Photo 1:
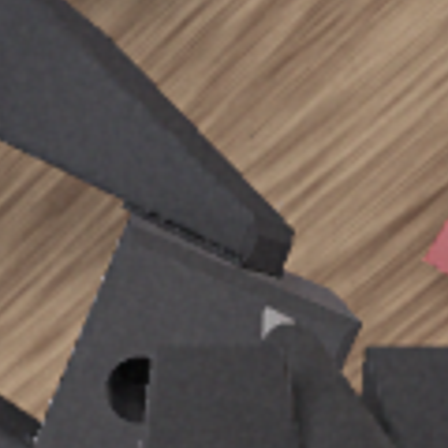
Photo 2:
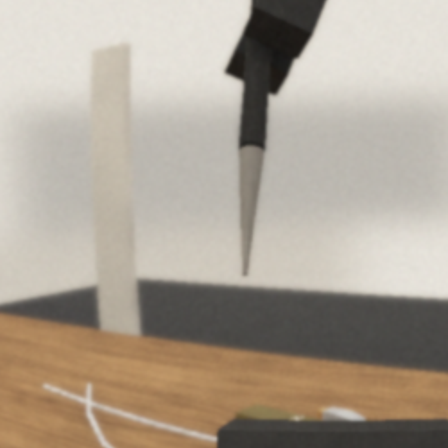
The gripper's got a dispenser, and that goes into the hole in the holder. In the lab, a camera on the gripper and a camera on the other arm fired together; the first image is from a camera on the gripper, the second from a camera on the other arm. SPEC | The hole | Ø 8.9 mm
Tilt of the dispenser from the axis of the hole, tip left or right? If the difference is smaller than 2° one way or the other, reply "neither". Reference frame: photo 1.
neither

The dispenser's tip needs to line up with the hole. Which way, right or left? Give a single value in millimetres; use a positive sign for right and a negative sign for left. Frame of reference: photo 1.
-14.5

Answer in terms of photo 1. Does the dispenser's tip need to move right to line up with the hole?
No

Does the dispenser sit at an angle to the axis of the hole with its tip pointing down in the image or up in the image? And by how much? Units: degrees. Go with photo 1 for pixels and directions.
0.4° down

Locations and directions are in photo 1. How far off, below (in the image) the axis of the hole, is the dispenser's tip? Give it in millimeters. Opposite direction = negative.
-14.3

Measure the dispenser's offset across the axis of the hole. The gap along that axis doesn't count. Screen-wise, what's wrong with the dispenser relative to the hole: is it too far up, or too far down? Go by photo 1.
It's too far up on the screen.
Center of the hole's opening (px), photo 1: [140, 390]
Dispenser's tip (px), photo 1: [268, 312]
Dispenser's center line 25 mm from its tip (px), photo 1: [288, 349]
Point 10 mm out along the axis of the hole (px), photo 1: [138, 406]
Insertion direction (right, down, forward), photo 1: [0.00, -0.14, 0.99]
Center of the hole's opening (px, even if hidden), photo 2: [350, 427]
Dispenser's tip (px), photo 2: [244, 275]
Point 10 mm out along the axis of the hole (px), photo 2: [350, 365]
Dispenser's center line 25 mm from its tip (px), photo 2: [251, 156]
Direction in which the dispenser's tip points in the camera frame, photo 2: [0.01, 0.93, -0.38]
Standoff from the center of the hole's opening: 28.3 mm
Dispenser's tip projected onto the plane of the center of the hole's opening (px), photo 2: [238, 431]
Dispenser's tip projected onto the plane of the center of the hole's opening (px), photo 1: [252, 280]
